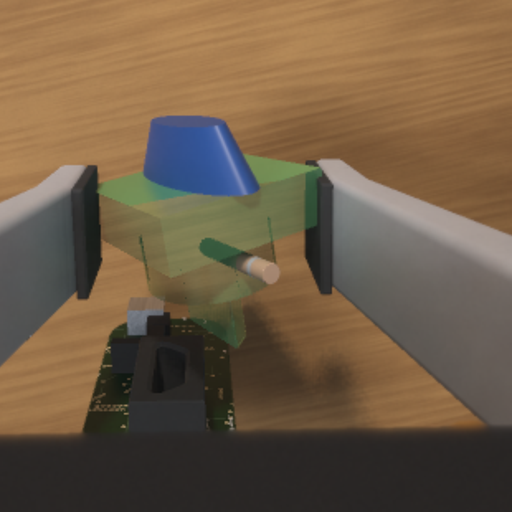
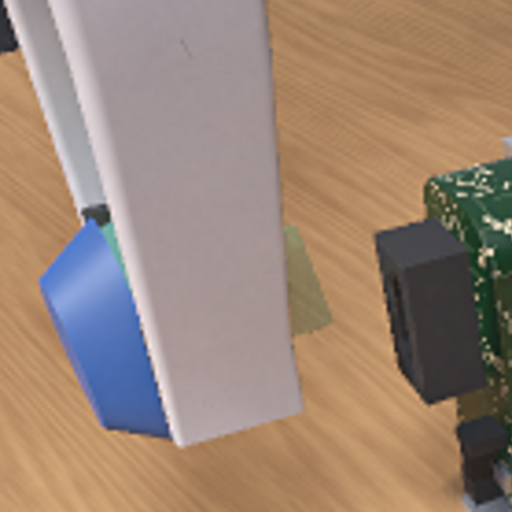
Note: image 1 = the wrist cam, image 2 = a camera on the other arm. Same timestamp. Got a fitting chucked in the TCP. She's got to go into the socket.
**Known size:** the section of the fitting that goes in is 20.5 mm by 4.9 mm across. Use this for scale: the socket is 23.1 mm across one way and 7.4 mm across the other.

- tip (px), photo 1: [221, 329]
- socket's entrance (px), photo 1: [169, 365]
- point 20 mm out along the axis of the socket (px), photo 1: [167, 283]
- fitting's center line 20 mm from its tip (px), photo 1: [206, 242]
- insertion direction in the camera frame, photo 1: [0.02, 0.99, 0.14]
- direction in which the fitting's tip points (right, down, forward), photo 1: [0.16, 0.98, 0.15]
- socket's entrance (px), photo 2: [399, 321]
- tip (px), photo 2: [311, 274]
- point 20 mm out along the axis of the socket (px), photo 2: [301, 350]
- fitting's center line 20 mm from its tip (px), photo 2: [214, 307]
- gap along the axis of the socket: 12.4 mm
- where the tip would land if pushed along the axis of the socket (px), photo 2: [371, 258]
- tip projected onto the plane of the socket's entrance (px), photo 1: [222, 382]
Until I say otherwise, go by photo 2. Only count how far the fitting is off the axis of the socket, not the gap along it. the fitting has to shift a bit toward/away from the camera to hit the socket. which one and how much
toward, 5.9 mm
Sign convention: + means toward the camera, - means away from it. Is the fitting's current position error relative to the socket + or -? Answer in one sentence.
The error is -.
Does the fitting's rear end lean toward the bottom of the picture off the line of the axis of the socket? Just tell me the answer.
yes
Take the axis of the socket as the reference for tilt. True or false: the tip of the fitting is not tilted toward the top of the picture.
False
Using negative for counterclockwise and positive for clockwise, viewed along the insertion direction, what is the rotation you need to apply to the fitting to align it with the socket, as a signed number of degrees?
+29°
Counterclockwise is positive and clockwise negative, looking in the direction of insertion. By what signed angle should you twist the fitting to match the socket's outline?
-29°
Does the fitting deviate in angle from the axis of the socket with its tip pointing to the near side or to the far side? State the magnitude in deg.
7° to the far side
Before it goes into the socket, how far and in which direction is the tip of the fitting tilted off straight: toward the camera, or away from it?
7° away from the camera
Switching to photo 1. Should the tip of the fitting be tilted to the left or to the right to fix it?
The tip should be tilted to the left.
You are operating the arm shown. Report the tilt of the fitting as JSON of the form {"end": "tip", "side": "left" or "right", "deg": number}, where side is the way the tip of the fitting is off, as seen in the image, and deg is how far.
{"end": "tip", "side": "right", "deg": 8}
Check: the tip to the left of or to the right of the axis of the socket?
right
